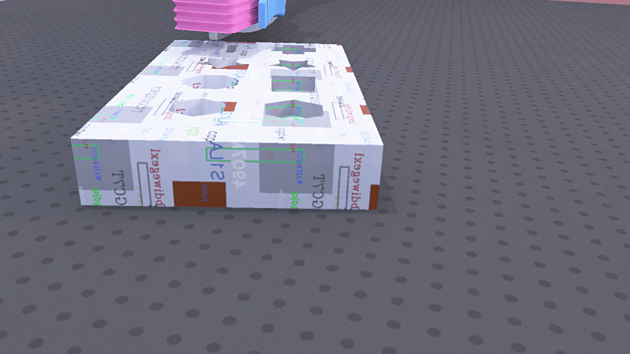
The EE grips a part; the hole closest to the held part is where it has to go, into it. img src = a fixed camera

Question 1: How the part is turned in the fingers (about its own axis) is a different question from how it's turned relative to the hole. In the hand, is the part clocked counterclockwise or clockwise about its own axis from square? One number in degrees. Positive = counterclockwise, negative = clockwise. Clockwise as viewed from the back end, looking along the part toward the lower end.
-16.1
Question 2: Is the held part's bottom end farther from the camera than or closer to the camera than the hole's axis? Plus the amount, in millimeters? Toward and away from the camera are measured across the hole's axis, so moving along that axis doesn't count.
Can't tell exactly from this view: somewhere between 10.0 mm closer and 2.0 mm farther. I'd look again from closer, or from another side.
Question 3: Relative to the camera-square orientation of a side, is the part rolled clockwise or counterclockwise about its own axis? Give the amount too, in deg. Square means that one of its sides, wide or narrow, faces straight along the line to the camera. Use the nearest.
clockwise, 23.4 degrees
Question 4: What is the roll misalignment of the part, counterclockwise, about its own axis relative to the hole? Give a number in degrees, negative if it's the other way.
-16.1
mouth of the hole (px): [229, 47]
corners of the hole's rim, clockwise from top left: [225, 43], [237, 43], [233, 52], [220, 51]
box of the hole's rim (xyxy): [220, 43, 237, 52]
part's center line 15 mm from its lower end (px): [220, 9]
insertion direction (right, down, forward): [-0.03, 0.91, 0.42]
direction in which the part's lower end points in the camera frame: [-0.03, 0.91, 0.42]
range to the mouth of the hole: 33.2 cm
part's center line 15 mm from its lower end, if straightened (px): [220, 9]
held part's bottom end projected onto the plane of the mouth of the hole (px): [221, 47]
